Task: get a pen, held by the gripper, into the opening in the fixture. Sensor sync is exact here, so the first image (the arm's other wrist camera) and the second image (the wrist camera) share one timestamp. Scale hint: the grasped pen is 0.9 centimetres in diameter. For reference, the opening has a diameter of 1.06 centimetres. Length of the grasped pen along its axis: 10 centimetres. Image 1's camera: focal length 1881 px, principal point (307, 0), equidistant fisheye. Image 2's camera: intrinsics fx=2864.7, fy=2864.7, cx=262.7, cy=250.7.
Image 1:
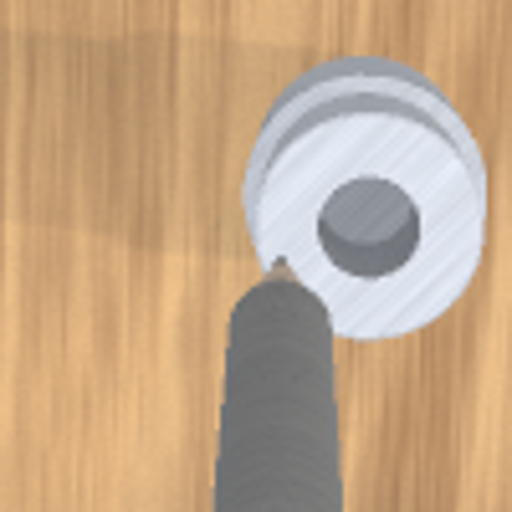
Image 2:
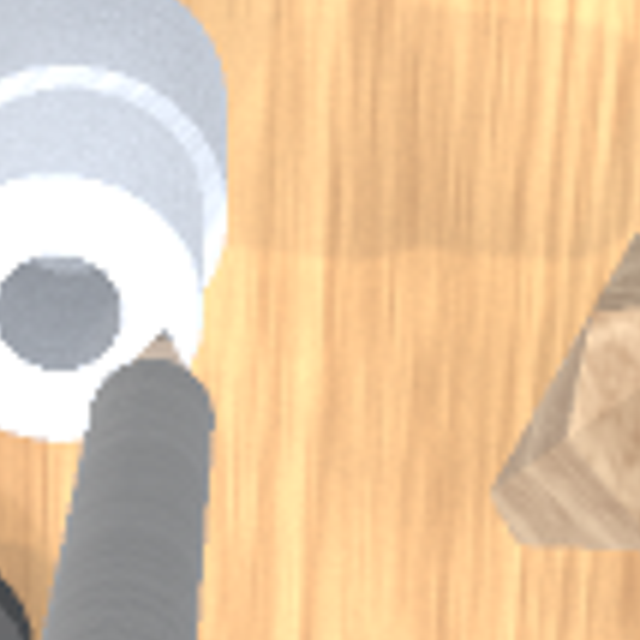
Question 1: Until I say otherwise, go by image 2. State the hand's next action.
Swing the pen's tail end 2° right and 7° away from the camera, pivoting on its leading end. Move the pen 8.5 mm left and 2.7 mm away from the camera. Then guide it straight in.
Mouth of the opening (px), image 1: (369, 228)
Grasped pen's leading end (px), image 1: (281, 260)
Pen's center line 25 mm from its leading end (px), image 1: (279, 348)
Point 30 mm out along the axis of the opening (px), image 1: (375, 284)
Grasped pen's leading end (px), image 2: (163, 335)
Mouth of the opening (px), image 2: (58, 312)
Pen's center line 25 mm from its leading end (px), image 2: (148, 441)
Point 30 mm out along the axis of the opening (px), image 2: (36, 481)
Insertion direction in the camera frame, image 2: [-0.01, -0.38, 0.92]
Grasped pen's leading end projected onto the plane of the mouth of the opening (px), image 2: (165, 291)
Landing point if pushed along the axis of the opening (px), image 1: (283, 245)
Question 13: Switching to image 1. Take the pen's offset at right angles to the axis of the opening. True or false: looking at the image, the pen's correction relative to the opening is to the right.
True
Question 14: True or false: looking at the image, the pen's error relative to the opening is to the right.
False
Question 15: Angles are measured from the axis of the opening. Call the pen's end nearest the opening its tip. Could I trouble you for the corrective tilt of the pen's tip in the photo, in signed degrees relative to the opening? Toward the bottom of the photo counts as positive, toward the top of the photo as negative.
+7°
